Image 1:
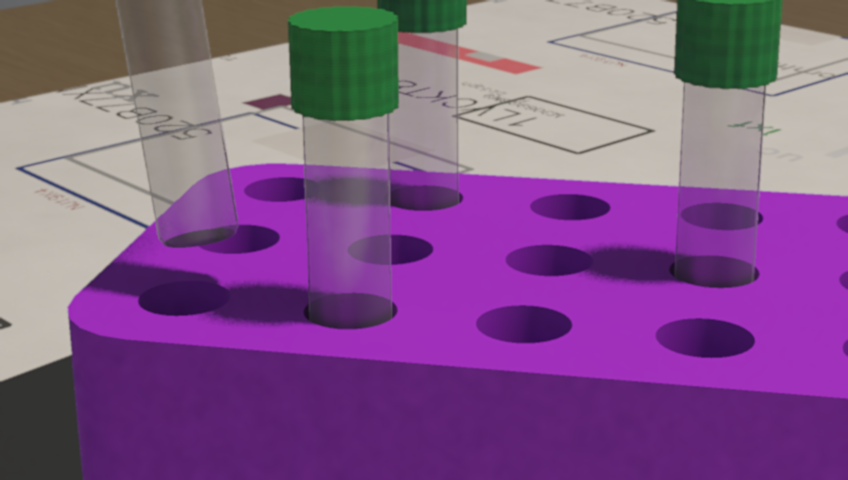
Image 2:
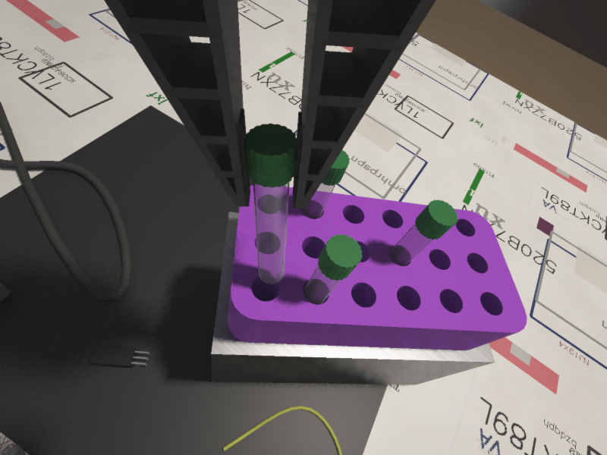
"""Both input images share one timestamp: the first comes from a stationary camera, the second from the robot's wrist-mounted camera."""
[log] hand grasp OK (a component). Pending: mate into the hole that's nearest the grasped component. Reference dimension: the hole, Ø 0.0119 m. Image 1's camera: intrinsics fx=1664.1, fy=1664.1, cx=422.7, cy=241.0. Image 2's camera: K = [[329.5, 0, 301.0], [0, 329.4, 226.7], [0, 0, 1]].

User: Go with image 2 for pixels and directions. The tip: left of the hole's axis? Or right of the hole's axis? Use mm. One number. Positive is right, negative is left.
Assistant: 0.3
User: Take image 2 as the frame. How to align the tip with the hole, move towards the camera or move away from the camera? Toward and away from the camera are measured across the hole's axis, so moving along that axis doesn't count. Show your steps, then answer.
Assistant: Image 2: tip at (271, 273), hole at (265, 287)
Image 1: tip at (199, 237), hole at (184, 298)
Let g be the gap along the axis, d the offset away from image 2's camera, and s the offset to the right in image 2
s ≈ 0.3 mm
In image 2 it looks 6.2 mm out along the axis: 0.4 g + 0.92 d = 6.2
In image 1 it looks 7.6 mm out along the axis: 0.93 g + 0.3 d - 0.23 s = 7.6
Solving: g = 7.1 mm, d = 3.7 mm
Answer: towards
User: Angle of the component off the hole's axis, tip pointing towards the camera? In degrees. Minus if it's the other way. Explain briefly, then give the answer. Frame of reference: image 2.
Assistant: Tip at (271, 273)
50 mm back along its center line: (271, 187)
If it were straight, that would be at (296, 200)
The difference has a component of 5.8 px away from the camera
At about 2.68 px/mm, that's 5.8 / 2.68 = 2.2 mm
Its tail end leans asin(2.2 / 50) = 3° that way, so its tip points towards the camera
Answer: 3
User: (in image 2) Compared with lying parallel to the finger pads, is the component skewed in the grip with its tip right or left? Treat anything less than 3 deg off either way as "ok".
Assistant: ok
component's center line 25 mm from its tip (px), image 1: (166, 45)
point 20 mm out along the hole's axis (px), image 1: (174, 149)
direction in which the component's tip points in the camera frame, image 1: [0.13, 0.96, 0.24]
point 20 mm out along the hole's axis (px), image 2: (272, 267)
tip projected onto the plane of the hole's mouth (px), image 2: (269, 280)
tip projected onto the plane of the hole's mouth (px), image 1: (202, 288)
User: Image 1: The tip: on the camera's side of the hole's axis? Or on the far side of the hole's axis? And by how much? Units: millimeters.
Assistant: far side, 2.7 mm
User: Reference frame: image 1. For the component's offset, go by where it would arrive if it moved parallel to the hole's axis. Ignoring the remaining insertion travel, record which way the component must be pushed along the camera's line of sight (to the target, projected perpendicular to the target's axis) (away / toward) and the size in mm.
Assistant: Toward, 2.7 mm
